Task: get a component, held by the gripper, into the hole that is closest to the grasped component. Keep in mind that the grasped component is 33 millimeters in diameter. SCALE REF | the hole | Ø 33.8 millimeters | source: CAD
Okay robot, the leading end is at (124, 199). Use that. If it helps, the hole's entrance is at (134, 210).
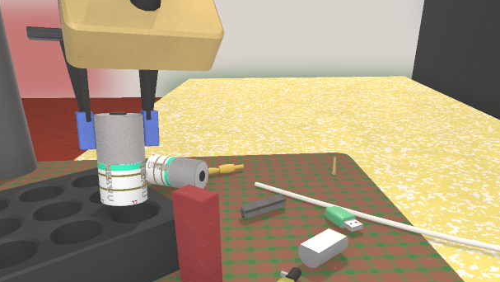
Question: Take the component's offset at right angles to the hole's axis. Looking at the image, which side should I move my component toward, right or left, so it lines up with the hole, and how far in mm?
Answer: Right, 5.6 mm
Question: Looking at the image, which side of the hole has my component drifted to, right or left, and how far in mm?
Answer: Left, 5.6 mm
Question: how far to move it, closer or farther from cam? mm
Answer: closer, 11.7 mm
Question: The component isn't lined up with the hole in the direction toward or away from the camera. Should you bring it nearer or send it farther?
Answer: Nearer
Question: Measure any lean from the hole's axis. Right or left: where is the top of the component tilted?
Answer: right
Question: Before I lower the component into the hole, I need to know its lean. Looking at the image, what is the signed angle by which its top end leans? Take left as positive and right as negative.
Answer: -4°
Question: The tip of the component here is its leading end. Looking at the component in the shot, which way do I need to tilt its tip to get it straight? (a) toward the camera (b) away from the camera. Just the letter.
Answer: b
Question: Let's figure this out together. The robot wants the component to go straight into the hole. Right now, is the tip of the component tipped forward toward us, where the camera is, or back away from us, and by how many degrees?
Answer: Forward toward us, 7 degrees.
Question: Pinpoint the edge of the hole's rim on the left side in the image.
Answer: (110, 214)
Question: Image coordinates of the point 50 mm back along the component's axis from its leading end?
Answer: (119, 130)
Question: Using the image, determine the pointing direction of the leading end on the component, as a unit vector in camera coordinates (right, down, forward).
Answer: [-0.01, 0.95, 0.30]
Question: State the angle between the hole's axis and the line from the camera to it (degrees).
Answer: 65 degrees
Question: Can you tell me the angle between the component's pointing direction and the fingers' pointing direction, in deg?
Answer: 0 degrees
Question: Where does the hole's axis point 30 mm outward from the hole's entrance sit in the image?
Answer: (128, 171)
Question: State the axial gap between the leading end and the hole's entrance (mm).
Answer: 4.7 mm
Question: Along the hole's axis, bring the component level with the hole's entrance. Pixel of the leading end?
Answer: (125, 205)
